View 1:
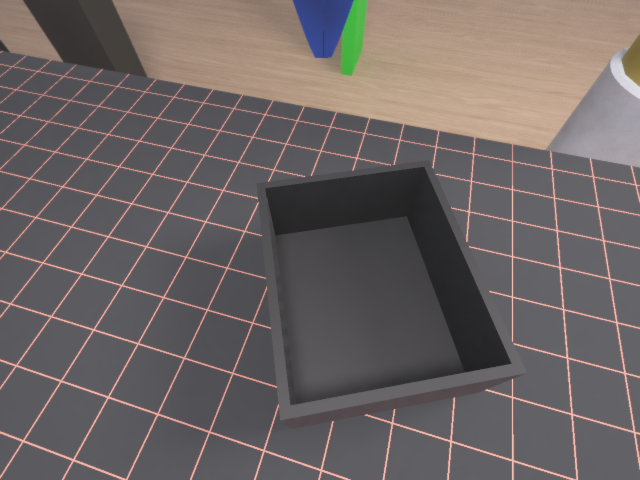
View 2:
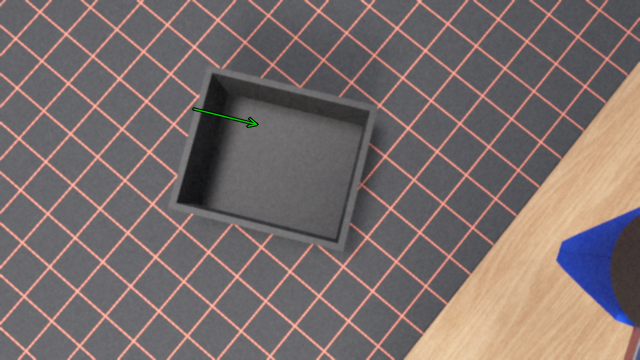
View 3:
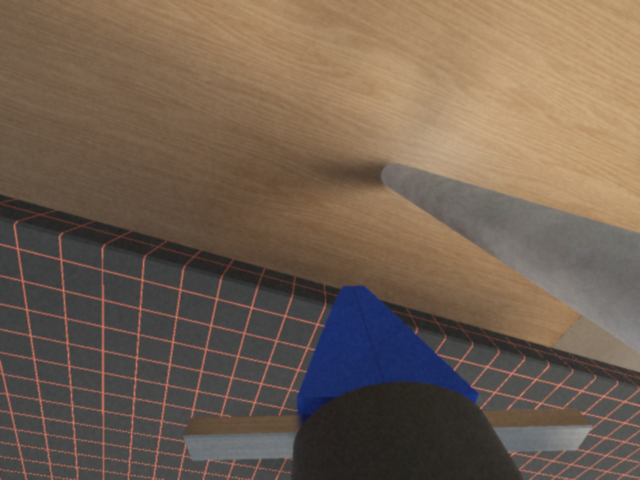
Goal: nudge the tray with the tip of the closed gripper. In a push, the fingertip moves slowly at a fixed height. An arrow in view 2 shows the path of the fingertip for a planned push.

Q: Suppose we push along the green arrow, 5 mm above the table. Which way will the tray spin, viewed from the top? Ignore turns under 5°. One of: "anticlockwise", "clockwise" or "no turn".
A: clockwise
